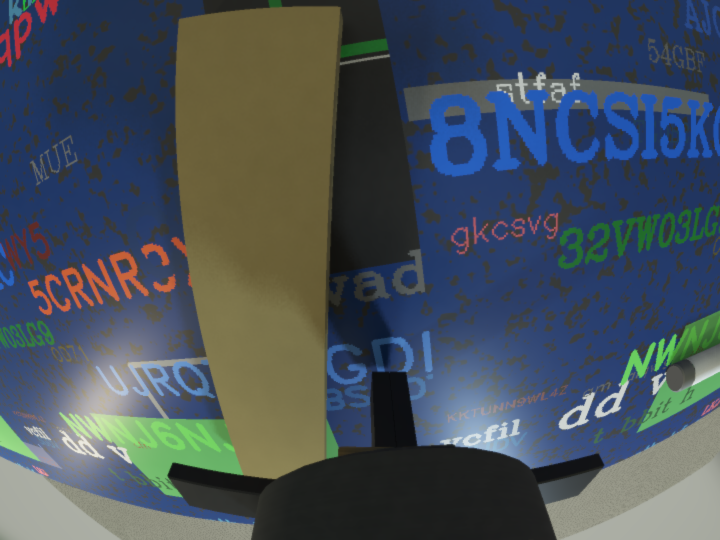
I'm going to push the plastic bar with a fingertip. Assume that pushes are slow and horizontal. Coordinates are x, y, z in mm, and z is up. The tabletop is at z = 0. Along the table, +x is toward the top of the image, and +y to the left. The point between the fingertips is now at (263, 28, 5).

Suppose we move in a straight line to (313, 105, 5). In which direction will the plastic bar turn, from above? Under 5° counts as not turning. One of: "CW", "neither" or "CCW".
neither

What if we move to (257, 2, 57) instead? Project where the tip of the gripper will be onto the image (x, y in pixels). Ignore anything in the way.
(474, 500)

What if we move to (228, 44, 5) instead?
(349, 435)
